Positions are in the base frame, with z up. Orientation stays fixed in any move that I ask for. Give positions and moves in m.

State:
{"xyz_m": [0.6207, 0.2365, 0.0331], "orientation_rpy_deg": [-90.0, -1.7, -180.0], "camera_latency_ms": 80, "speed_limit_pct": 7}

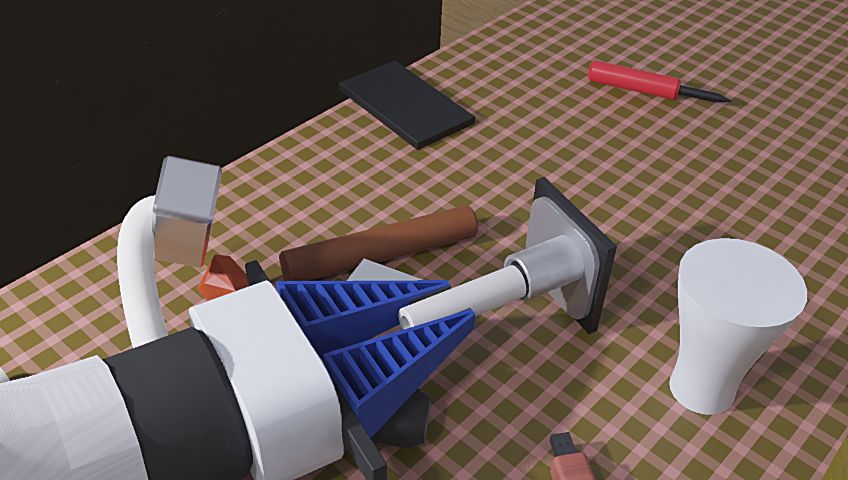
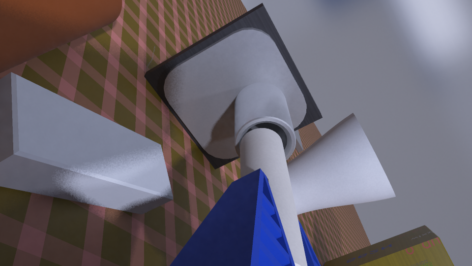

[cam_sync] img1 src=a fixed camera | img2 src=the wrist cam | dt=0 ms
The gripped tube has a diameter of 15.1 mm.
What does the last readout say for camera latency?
80 ms
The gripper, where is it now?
[0.6207, 0.2365, 0.0331]
